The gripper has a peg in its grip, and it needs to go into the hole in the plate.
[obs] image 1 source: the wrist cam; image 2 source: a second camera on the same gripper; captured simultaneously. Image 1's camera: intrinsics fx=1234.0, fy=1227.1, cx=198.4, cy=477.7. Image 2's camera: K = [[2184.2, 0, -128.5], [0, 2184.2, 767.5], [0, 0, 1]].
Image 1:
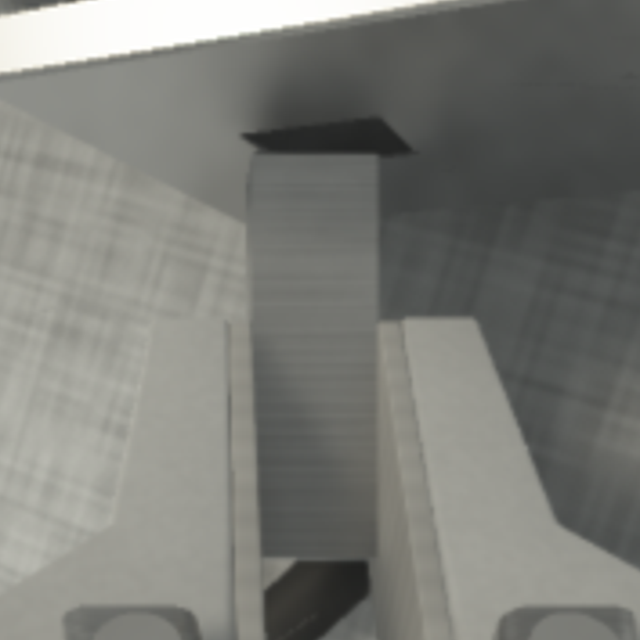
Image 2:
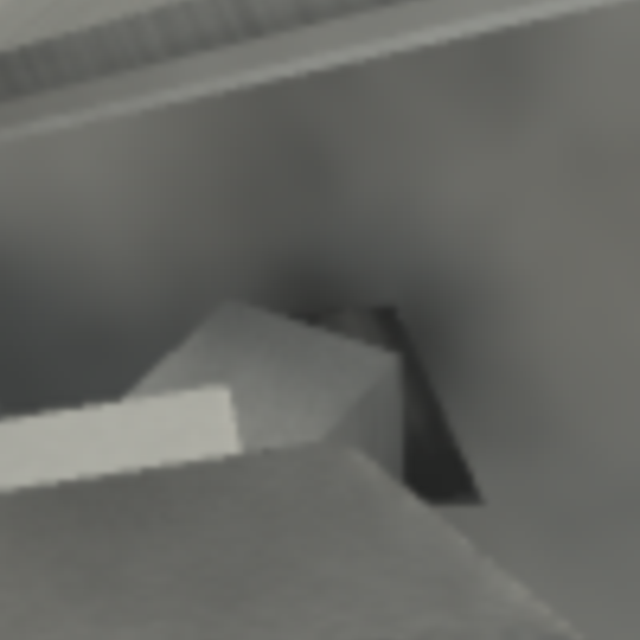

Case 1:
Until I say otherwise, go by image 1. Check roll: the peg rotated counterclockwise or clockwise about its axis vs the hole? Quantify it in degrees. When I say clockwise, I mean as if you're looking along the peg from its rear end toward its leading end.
24 degrees clockwise
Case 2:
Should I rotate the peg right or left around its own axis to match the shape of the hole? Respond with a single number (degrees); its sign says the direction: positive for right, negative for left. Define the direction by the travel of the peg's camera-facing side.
-24
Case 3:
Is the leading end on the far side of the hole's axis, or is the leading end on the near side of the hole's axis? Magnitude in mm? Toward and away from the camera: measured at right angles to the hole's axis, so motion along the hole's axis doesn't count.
0.3 mm to the far side
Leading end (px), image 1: x=308, y=167
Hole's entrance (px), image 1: x=330, y=144
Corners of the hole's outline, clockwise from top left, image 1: x=240, y=135, x=377, y=117, x=415, y=154, x=289, y=168
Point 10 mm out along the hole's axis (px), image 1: x=330, y=288
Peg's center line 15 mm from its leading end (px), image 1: x=308, y=381
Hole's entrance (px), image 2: x=349, y=412
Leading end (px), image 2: x=320, y=402
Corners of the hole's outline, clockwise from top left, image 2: x=224, y=327, x=393, y=309, x=479, y=500, x=311, y=502
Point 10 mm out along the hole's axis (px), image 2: x=213, y=552
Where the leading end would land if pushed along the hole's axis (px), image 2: x=339, y=382
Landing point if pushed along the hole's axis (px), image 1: x=308, y=146
